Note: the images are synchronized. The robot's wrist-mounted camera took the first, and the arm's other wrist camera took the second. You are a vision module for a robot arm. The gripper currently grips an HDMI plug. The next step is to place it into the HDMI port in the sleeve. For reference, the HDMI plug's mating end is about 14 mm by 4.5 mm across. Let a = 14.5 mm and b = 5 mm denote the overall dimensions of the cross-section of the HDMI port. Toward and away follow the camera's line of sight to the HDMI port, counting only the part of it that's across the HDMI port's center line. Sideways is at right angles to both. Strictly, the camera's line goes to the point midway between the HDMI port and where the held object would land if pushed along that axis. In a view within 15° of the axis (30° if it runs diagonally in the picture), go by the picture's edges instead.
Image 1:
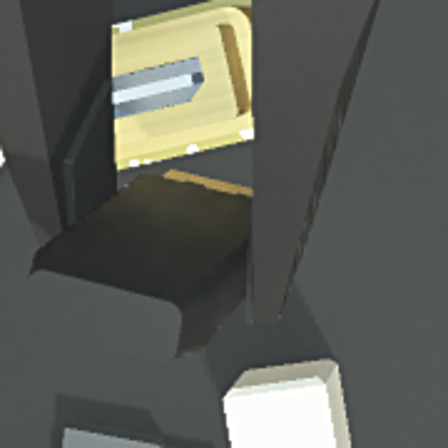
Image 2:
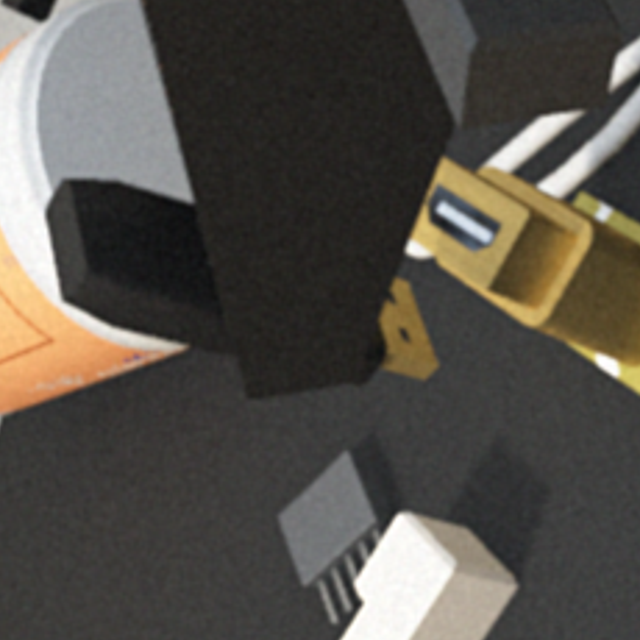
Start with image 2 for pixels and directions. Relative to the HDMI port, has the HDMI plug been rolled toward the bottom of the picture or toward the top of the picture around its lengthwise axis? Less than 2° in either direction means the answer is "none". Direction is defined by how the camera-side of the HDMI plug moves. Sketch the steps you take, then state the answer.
Across its tip, its midline runs from [403, 346] to [424, 323]
Matched to the HDMI port, that would run from [406, 350] to [421, 318]
So it's rolled about 25° toward the bottom of the picture
Final answer: Down

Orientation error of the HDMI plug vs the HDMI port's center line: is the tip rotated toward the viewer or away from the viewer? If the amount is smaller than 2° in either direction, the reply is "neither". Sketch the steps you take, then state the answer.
Tip at [413, 334]
30 mm back along its center line: [212, 279]
If it were straight, that would be at [231, 266]
The difference has a component of 14.1 px away from the viewer
At about 5.2 px/mm, that's 14.1 / 5.2 = 2.7 mm
Its tail end leans asin(2.7 / 30) = 5° that way, so its tip points toward the viewer
Final answer: Toward

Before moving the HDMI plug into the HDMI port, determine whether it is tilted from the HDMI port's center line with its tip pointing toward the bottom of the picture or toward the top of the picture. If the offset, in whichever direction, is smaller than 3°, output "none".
Up
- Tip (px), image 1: [224, 200]
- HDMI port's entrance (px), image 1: [145, 90]
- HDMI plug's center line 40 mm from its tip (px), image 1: [129, 290]
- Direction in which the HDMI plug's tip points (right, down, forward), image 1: [0.24, -0.33, 0.91]
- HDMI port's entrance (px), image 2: [459, 220]
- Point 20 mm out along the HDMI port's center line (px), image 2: [349, 169]
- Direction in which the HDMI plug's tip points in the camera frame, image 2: [0.80, 0.17, 0.57]
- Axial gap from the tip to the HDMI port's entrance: 4.2 mm
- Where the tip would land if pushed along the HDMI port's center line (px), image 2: [436, 343]
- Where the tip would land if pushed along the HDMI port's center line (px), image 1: [231, 196]

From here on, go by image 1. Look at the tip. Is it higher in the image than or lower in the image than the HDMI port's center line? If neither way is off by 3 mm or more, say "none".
Lower

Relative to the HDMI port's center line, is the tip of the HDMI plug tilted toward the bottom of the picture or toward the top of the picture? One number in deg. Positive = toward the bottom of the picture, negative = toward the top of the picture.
-6

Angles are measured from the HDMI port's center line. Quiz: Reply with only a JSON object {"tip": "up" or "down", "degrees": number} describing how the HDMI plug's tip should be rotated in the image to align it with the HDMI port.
{"tip": "down", "degrees": 6}

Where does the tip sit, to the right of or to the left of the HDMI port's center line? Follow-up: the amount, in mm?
Right, 10.4 mm
